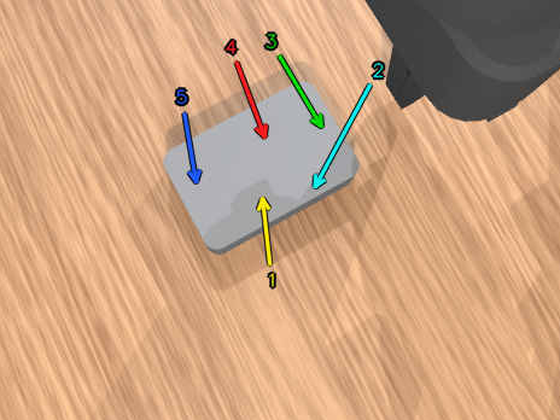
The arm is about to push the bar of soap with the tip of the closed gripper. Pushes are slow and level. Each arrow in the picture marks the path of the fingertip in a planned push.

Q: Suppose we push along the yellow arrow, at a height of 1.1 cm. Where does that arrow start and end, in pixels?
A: From (269, 264) to (262, 199)

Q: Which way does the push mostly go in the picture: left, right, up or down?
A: up

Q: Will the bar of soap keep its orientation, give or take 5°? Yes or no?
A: Yes
